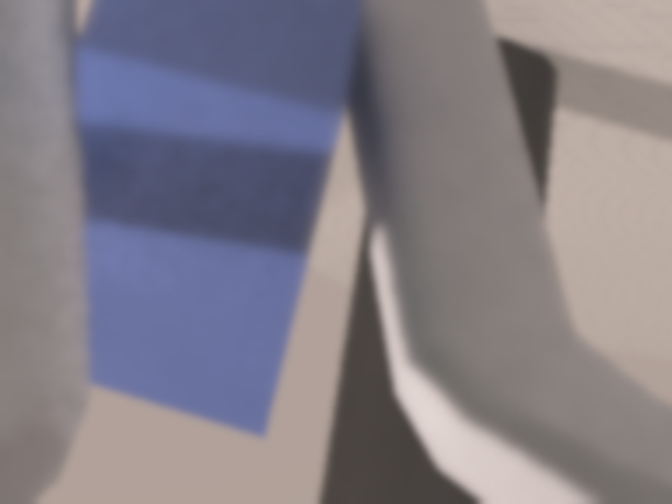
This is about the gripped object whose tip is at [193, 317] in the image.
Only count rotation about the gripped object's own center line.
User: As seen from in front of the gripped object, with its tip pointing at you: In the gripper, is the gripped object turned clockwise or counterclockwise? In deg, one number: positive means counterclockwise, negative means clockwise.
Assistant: +18
